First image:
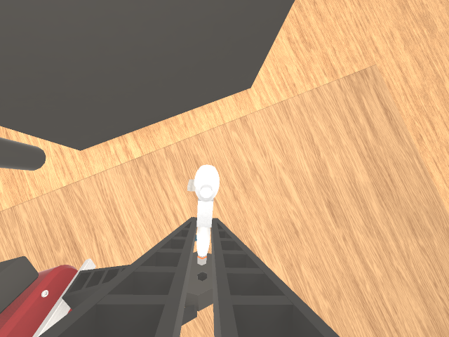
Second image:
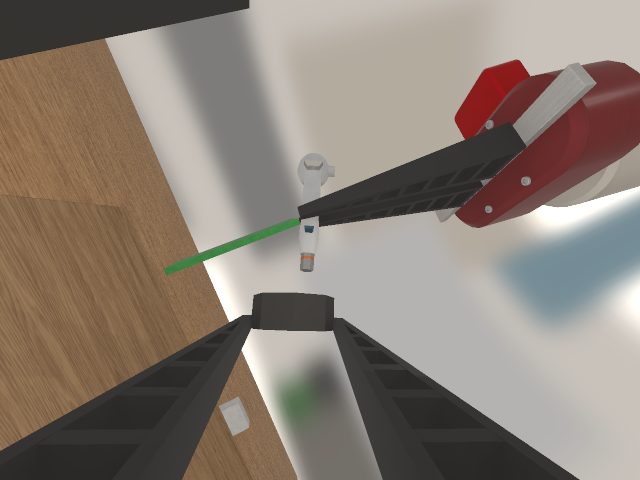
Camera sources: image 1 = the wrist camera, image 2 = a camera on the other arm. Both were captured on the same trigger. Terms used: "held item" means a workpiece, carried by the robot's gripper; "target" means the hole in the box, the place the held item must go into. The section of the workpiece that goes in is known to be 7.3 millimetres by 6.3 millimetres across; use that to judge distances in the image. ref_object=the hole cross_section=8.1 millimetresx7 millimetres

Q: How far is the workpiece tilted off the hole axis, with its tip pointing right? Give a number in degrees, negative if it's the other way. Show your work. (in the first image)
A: Tip at (201, 261)
50 mm back along its center line: (205, 201)
If it were straight, that would be at (200, 200)
The difference has a component of 5.4 px right
At about 1.58 px/mm, that's 5.4 / 1.58 = 3.4 mm
Its rear end leans asin(3.4 / 50) = 4° that way, so its tip points left
So: -4

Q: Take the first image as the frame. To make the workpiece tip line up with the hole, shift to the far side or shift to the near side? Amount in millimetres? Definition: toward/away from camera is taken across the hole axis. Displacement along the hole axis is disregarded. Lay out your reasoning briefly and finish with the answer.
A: The first image: tip at (201, 261), hole at (202, 276)
The second image: tip at (306, 270), hole at (305, 297)
Let g be the gap along the axis, d the offset away from the first image's camera, and s the offset to the right in the first image
s ≈ 0.0 mm
In the first image it looks 9.2 mm out along the axis: 0.66 g + 0.75 d = 9.2
In the second image it looks 14.0 mm out along the axis: 1.0 g - 0.08 s = 14.0
Solving: g = 14.0 mm, d = -0.1 mm
So: 0.1 mm to the far side

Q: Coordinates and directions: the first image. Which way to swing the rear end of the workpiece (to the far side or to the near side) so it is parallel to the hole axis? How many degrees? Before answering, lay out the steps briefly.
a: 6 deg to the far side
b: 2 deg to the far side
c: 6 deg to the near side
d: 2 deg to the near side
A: If it were straight, the workpiece would be seen about 45° from end-on
It's seen about 43° from end-on
Its rear end leans 45 - 43 = 2° to the near side, so its tip points to the far side
So: b
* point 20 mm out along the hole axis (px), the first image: (201, 255)
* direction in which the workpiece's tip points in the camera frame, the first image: [-0.09, 0.93, 0.36]
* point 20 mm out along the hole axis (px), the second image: (306, 259)
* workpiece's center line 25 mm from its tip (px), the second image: (309, 227)
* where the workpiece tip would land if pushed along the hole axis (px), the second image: (305, 297)
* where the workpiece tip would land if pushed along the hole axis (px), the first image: (202, 276)

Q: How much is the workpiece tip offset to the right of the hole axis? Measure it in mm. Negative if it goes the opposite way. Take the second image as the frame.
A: 0.1
